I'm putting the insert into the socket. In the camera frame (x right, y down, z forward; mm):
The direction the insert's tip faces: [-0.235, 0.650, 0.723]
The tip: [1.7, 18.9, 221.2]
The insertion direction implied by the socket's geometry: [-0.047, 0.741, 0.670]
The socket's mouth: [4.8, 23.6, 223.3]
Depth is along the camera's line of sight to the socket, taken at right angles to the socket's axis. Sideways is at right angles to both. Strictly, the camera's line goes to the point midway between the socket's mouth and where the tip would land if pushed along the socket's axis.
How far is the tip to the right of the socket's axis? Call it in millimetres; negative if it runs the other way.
-3.4

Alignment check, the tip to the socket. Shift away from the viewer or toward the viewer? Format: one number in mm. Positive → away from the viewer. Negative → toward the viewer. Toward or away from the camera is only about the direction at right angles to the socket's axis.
-1.3

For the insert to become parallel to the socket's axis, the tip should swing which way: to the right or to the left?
Right

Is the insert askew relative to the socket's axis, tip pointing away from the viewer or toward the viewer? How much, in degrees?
5.0° away
